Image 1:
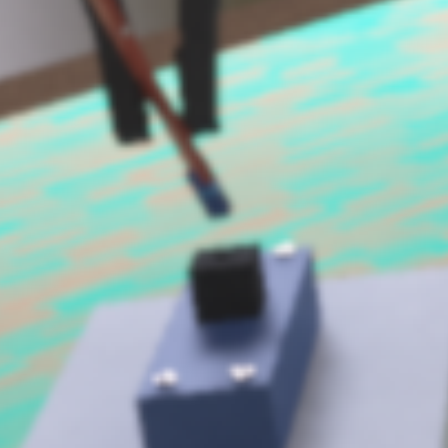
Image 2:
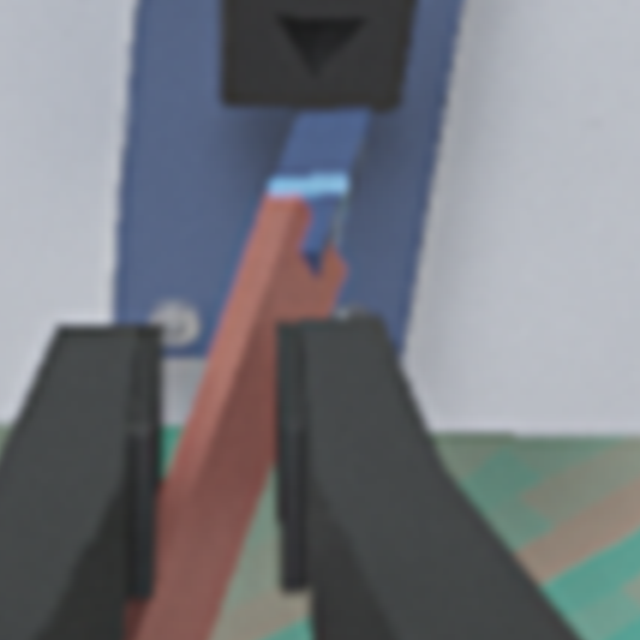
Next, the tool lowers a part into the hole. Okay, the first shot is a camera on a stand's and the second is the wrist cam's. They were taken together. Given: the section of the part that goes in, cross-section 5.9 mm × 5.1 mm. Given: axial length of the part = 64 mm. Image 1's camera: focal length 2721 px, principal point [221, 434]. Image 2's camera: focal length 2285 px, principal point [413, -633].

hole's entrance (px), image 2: [319, 38]
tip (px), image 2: [344, 128]
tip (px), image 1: [224, 214]

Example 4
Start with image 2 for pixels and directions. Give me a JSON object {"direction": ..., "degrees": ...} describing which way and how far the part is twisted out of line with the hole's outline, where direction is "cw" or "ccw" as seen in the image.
{"direction": "ccw", "degrees": 31}

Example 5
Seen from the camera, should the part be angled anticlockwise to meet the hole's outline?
No
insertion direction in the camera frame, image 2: [-0.07, -0.46, 0.89]
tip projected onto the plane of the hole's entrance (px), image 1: [230, 254]
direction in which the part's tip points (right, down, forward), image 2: [0.27, -0.53, 0.80]
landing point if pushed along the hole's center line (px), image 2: [339, 40]

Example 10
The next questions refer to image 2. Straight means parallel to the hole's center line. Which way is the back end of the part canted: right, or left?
It's canted left.

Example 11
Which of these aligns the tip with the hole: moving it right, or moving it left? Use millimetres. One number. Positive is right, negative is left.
-1.5

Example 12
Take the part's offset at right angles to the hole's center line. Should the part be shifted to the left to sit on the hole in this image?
Yes
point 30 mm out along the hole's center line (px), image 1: [201, 115]

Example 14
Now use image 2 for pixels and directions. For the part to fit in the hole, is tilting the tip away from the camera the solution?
Yes

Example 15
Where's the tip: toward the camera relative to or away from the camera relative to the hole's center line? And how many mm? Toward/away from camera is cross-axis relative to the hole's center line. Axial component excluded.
away, 0.3 mm
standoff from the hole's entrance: 8.7 mm
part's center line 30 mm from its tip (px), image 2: [201, 523]
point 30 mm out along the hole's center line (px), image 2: [334, 379]
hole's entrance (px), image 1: [223, 255]
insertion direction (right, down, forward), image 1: [0.15, 0.93, 0.33]

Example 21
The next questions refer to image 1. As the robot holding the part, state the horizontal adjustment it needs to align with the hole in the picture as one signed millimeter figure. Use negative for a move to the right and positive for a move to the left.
+1.5 mm

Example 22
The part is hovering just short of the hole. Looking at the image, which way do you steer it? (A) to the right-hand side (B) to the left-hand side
B
